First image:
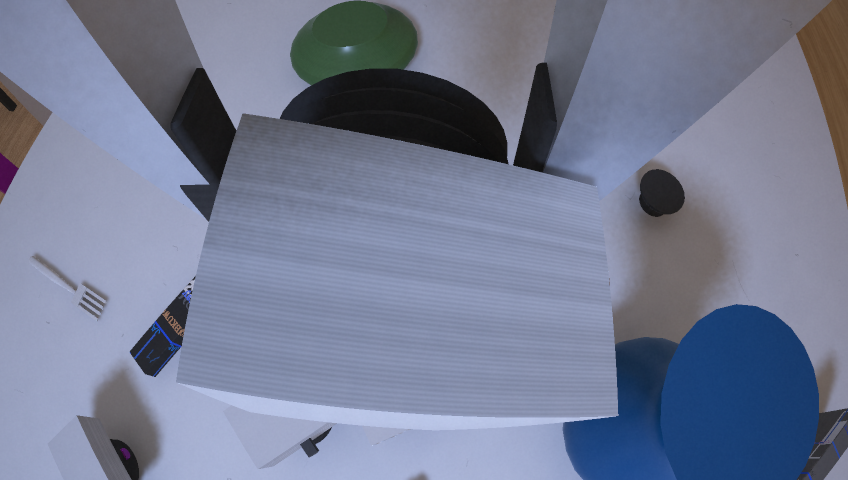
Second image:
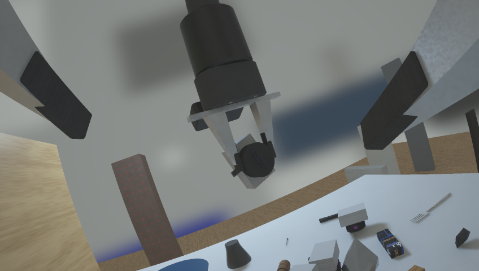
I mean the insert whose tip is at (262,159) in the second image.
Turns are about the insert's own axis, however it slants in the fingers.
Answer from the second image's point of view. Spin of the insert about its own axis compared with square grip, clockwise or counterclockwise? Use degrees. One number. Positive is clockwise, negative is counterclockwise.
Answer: -17
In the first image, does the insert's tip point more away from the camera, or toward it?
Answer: Away
